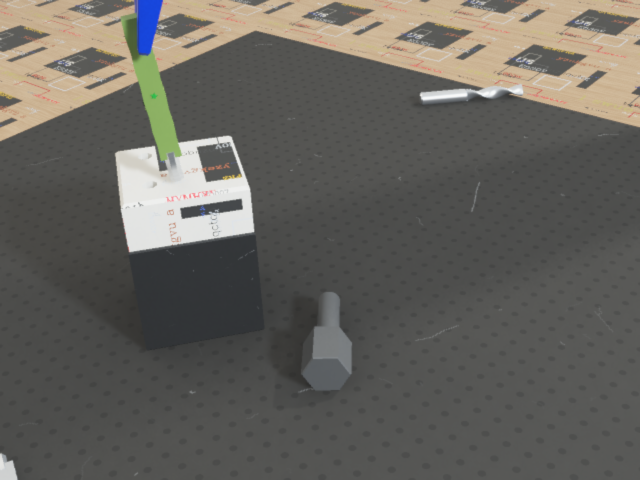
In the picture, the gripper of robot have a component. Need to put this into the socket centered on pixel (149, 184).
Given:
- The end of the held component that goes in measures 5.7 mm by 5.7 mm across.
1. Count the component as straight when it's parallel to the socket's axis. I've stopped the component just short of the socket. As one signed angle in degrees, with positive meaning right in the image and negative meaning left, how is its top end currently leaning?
-6.3°

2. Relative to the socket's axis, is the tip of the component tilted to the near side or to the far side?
Far side

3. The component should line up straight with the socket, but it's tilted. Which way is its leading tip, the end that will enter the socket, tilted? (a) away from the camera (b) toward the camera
a

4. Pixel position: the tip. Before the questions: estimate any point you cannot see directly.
(177, 177)

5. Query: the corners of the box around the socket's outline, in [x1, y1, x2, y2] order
[142, 181, 157, 188]

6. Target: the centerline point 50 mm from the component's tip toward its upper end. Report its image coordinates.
(147, 70)

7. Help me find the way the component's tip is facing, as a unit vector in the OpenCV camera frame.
[0.13, 0.77, 0.62]

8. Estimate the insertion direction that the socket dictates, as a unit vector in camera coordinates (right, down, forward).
[0.04, 0.84, 0.54]

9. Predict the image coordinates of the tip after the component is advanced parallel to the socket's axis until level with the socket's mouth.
(178, 183)
